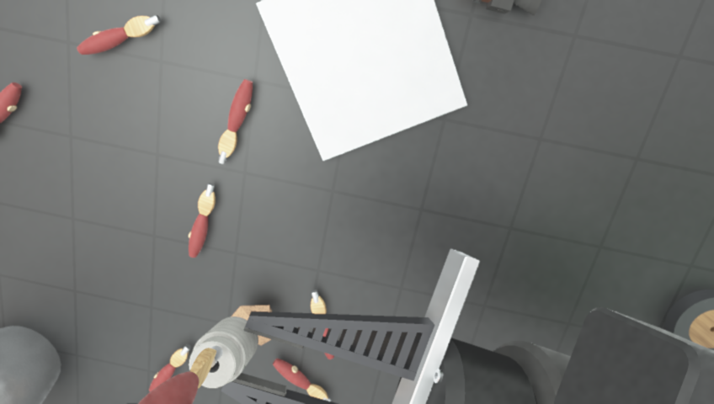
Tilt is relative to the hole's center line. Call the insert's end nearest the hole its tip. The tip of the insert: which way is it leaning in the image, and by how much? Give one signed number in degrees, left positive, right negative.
2°
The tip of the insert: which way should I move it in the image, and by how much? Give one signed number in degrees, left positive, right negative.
-2°
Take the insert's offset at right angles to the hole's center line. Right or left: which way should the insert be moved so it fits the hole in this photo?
left
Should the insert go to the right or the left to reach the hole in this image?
The left
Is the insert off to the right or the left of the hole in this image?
The right
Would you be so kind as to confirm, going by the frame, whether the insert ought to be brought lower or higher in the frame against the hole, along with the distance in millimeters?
Lower, 5.3 mm
